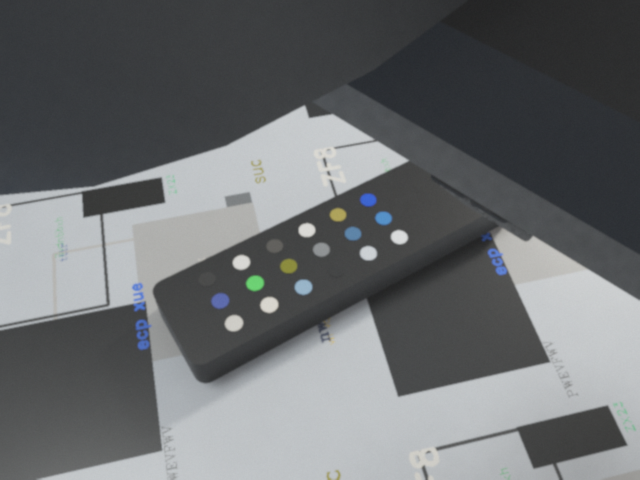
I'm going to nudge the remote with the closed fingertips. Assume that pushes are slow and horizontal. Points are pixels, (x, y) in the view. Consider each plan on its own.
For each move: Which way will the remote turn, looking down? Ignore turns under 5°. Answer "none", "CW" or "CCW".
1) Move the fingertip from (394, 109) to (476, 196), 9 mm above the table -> CW
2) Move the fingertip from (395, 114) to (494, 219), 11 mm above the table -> CW
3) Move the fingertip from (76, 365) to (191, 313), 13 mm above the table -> none
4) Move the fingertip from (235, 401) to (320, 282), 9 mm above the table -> CW
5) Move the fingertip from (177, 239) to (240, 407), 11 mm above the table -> CCW
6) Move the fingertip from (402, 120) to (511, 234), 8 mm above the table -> CW
